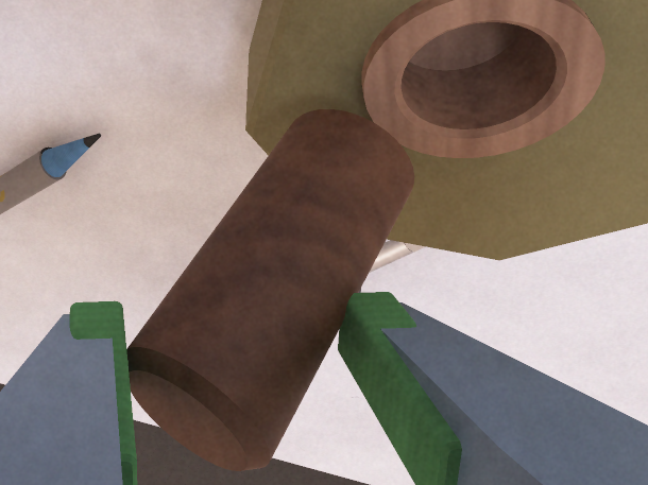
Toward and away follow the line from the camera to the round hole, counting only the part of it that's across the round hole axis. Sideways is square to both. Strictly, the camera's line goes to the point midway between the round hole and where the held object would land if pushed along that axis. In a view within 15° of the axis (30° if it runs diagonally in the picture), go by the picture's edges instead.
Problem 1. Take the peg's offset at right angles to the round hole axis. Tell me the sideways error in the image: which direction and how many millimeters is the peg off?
Left, 22 mm

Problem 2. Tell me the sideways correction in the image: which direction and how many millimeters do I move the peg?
Right, 22 mm

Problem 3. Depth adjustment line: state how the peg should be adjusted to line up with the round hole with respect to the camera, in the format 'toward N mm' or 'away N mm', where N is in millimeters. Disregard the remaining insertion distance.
toward 4 mm

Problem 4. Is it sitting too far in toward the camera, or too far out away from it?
Too far out away from it

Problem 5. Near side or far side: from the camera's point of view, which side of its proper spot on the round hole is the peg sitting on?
Far side

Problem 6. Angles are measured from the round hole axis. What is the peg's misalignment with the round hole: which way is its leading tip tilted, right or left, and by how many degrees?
Right, 25 degrees

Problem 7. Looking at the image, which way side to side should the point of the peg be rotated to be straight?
Left
